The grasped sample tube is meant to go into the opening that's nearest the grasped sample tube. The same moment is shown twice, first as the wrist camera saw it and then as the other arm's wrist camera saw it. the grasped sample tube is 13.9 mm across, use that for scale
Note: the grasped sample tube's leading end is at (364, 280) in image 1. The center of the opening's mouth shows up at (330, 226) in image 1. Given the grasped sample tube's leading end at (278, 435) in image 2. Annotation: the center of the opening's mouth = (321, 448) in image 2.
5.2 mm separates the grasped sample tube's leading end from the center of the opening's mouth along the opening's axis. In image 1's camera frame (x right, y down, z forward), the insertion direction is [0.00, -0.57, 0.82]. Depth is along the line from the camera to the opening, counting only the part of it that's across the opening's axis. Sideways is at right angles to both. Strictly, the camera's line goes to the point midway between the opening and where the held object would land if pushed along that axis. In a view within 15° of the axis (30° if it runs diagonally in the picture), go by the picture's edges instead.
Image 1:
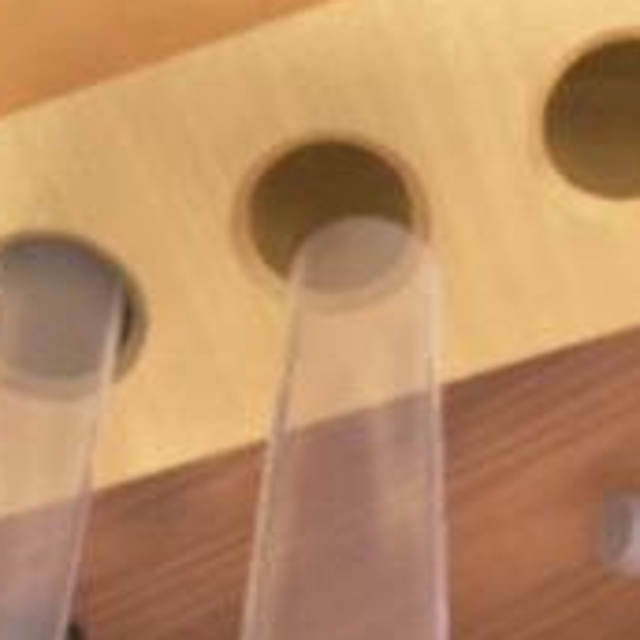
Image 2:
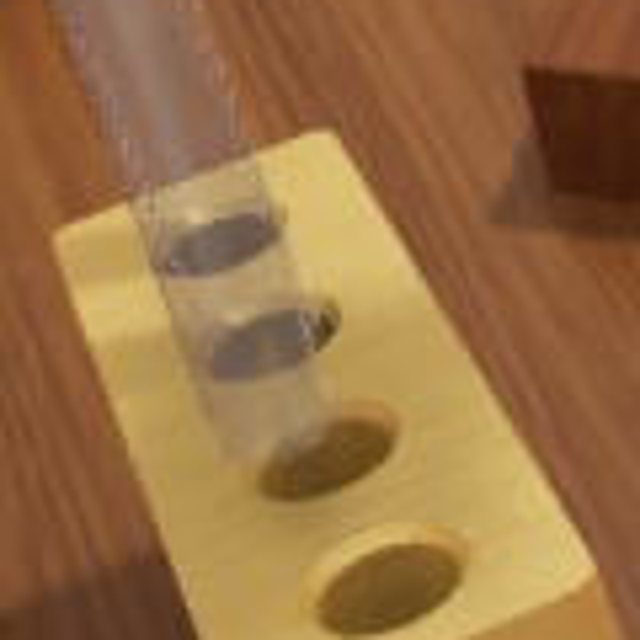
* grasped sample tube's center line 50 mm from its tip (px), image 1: (347, 589)
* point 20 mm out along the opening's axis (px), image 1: (332, 327)
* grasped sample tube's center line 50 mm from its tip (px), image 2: (145, 51)
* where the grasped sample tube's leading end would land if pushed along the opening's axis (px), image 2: (292, 470)
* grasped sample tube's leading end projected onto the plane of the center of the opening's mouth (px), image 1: (363, 255)

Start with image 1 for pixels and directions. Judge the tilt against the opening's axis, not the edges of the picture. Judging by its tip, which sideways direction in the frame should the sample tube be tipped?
Left

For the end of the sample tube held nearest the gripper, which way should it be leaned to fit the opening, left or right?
right

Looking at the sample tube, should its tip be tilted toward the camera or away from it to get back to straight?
toward

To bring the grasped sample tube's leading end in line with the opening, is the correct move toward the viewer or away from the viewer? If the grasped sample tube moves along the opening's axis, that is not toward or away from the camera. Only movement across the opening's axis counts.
toward

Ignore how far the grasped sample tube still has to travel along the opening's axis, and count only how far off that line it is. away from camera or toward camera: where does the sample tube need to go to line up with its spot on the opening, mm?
toward camera, 3.3 mm

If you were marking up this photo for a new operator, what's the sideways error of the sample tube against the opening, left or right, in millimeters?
Right, 3.0 mm

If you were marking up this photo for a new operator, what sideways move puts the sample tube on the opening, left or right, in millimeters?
Left, 3.0 mm

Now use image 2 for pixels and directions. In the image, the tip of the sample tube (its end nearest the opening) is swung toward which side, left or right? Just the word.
left
